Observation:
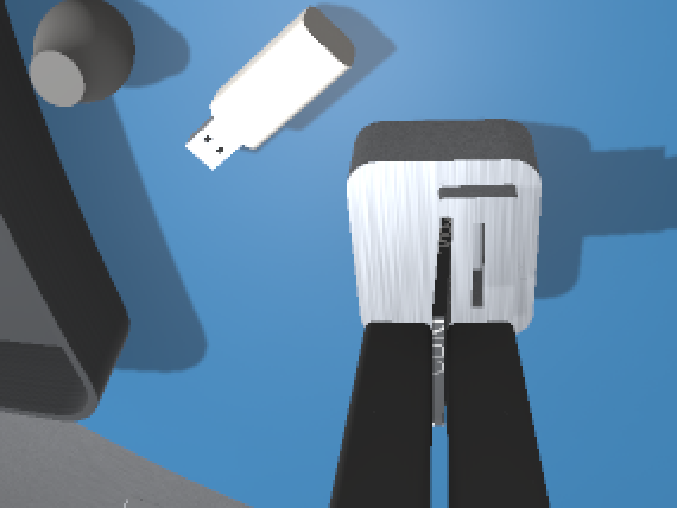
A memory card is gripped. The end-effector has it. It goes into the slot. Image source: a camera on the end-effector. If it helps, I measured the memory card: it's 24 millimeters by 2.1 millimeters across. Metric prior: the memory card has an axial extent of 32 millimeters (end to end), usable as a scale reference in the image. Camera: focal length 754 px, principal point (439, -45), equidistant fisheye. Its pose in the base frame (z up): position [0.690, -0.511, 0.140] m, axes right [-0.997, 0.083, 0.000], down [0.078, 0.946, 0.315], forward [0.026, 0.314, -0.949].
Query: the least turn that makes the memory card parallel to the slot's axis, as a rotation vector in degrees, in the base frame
[-10, -2, 0]
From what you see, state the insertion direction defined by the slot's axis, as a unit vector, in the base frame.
[0.00, 0.00, -1.00]
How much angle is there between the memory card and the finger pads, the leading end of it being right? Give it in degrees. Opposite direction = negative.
2.6
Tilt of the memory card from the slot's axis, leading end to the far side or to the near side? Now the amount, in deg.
Far side, 9.8°
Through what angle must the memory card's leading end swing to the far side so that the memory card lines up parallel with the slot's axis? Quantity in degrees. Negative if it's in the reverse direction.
-9.8
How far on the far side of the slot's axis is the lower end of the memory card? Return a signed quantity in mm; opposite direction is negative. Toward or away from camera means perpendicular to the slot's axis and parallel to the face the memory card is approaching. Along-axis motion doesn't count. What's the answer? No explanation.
-8.2
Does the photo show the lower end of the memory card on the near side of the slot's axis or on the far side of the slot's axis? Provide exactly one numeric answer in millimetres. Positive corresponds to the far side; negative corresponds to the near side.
-8.2
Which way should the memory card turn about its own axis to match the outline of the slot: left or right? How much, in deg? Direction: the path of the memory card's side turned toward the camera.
Left, 1.1°
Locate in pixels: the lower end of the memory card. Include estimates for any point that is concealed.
(446, 270)
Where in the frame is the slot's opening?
(478, 267)
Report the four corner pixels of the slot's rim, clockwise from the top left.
(472, 223), (484, 223), (483, 307), (471, 307)
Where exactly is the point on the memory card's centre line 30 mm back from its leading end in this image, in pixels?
(439, 367)
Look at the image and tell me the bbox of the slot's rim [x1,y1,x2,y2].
[471, 223, 484, 307]
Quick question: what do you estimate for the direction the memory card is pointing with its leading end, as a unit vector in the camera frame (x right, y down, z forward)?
[0.04, -0.15, 0.99]
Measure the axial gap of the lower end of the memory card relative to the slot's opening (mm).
9.5 mm
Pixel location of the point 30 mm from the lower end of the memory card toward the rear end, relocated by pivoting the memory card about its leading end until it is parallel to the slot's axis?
(447, 388)
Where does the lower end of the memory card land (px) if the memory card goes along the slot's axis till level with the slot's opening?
(445, 239)
